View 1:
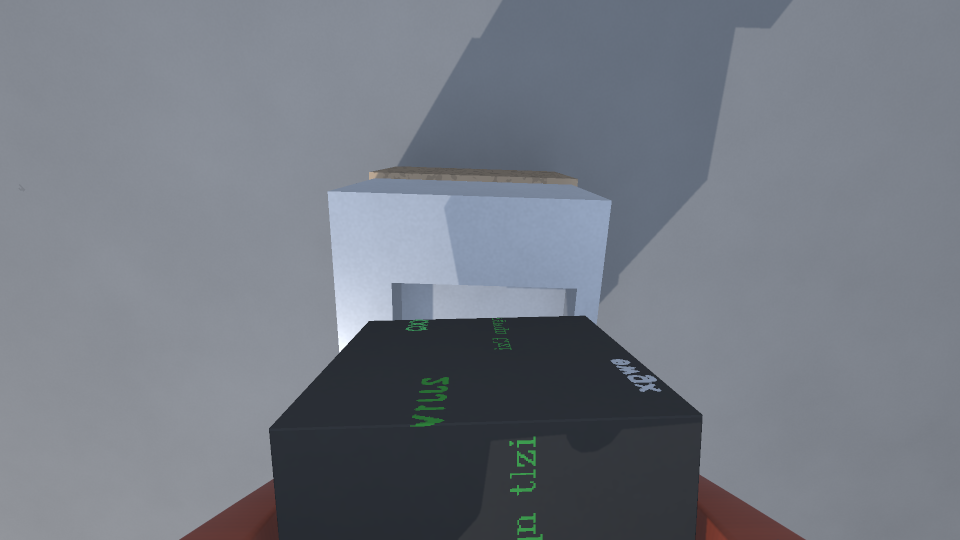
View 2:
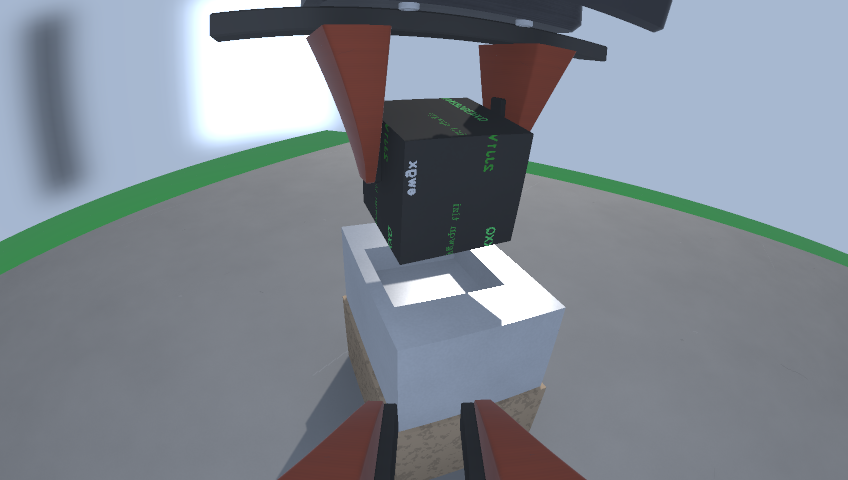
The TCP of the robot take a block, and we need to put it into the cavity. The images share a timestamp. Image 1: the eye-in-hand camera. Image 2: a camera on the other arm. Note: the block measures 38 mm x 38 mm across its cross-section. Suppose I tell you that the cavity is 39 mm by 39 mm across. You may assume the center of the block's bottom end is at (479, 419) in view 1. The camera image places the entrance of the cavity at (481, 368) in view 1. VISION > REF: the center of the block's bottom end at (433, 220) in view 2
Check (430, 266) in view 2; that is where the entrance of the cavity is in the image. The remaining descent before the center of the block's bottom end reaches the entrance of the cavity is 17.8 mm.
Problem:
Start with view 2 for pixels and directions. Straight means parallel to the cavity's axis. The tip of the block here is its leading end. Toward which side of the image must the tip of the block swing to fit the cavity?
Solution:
Right
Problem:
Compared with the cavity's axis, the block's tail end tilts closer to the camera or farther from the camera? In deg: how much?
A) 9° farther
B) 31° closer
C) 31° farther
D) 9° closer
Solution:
D
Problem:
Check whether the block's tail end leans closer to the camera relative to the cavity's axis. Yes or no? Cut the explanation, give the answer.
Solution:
yes
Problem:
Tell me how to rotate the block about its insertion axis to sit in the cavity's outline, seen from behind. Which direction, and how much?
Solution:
Clockwise, 3 degrees
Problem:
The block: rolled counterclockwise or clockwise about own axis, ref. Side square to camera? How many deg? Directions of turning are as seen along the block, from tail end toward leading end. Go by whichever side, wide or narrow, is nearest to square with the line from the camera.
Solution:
27° counterclockwise
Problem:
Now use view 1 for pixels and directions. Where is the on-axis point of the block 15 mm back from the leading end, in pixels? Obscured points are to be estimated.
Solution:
(483, 470)
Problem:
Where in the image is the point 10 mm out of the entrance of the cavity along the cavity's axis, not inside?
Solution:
(481, 394)
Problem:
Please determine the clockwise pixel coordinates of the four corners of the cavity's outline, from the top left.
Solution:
(391, 282), (577, 288), (560, 443), (396, 439)
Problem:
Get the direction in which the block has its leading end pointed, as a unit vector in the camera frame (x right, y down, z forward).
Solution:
[-0.03, -0.13, 0.99]
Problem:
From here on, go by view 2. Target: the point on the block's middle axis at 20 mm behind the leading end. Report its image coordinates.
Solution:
(438, 165)
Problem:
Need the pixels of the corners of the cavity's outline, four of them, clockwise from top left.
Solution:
(364, 249), (455, 236), (505, 284), (394, 307)
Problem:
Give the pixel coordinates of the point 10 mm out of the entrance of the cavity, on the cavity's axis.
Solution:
(431, 241)
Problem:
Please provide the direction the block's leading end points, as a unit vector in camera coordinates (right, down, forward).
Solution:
[-0.07, 0.81, 0.58]
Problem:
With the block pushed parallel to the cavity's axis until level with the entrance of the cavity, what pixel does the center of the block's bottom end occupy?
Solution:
(430, 265)
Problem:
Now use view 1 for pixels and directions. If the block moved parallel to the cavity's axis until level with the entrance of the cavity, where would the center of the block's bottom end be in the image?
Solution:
(480, 369)
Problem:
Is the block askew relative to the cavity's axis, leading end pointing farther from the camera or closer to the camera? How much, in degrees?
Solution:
9° farther
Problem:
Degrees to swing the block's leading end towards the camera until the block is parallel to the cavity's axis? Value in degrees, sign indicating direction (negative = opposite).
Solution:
9
